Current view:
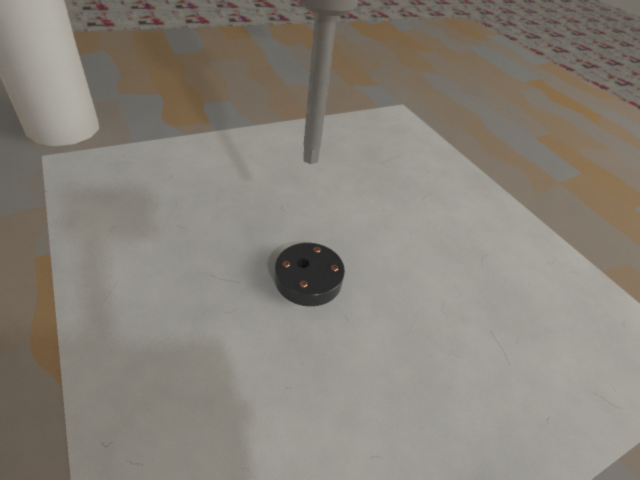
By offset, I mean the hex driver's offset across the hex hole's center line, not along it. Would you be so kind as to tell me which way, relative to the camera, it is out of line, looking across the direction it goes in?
Away from the camera
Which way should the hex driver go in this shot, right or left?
It should go right.
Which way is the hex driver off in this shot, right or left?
It's off to the left.
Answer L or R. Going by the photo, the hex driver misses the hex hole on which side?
L
